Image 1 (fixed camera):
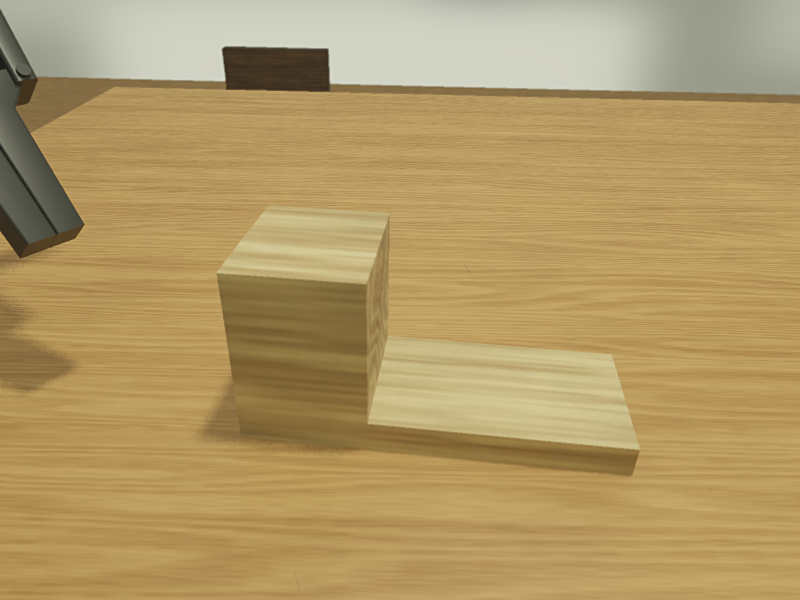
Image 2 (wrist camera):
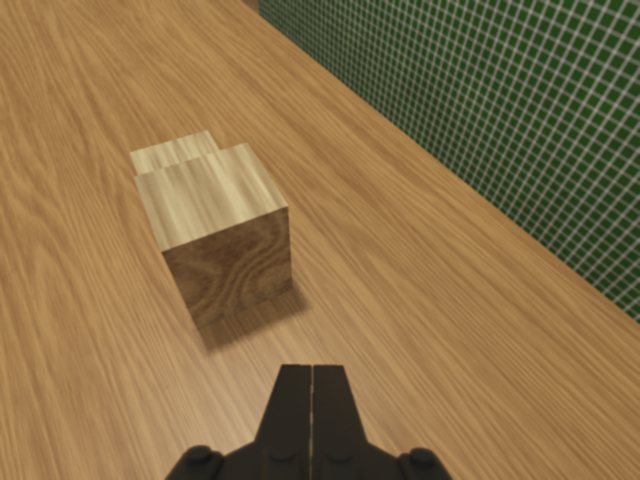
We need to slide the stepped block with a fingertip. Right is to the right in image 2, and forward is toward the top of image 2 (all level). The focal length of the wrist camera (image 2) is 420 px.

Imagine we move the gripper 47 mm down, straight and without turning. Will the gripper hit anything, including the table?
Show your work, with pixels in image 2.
Path of the gripper's tip: (312, 384) to (311, 424)
Height above the table: 59 mm to 12 mm
Nothing is in the way.
Answer: No

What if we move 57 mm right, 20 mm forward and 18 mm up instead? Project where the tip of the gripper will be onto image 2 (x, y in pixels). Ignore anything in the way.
(494, 304)

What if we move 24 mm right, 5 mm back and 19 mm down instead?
(380, 418)

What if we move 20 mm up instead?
(312, 359)

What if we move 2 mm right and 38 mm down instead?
(316, 418)

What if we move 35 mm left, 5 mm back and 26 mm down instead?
(212, 423)

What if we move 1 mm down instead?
(310, 386)

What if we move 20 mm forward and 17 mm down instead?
(312, 347)

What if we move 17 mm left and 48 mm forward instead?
(268, 260)
